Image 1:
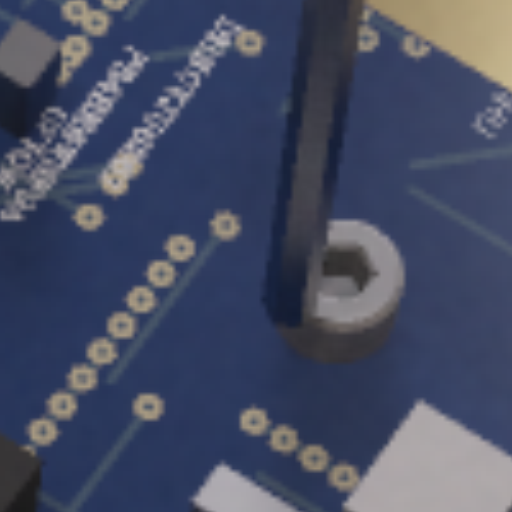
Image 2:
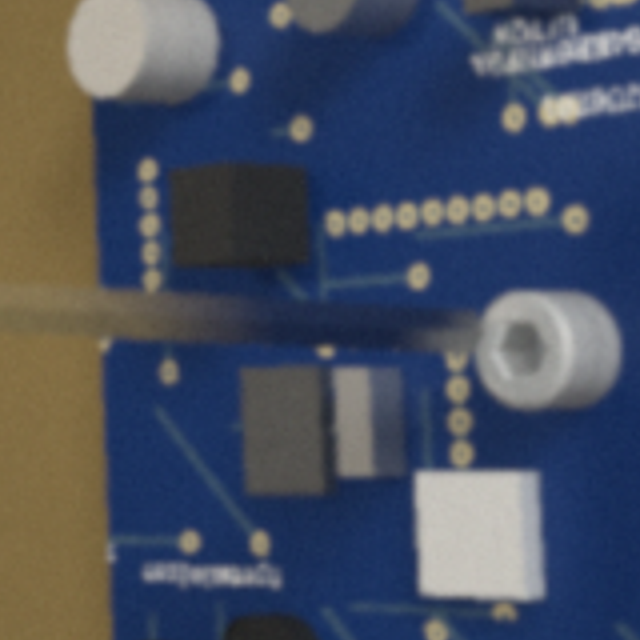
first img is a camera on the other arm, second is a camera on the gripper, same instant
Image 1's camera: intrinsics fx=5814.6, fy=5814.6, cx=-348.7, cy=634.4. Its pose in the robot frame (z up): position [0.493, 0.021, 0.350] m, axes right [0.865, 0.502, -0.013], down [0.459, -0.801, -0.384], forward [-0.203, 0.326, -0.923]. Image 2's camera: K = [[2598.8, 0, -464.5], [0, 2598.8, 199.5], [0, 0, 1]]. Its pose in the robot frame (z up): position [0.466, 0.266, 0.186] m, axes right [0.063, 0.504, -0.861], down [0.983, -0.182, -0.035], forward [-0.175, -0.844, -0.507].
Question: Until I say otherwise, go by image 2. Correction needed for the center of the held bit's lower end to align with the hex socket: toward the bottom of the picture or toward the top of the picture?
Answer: Down
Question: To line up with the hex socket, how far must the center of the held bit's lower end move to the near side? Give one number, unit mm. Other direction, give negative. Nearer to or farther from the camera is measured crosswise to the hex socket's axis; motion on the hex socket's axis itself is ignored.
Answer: 3.7
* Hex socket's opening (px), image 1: (342,271)
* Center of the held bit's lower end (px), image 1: (288,306)
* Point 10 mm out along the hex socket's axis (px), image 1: (359,190)
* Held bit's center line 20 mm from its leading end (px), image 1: (314,135)
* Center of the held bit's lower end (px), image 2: (466,332)
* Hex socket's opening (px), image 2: (518,349)
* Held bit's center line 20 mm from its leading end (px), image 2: (227,319)
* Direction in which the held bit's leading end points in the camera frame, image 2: [0.86, 0.06, 0.50]
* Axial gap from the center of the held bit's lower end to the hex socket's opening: 0.2 mm
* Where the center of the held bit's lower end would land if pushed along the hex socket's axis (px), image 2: (468,332)
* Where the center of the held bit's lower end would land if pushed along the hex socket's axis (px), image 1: (288,308)
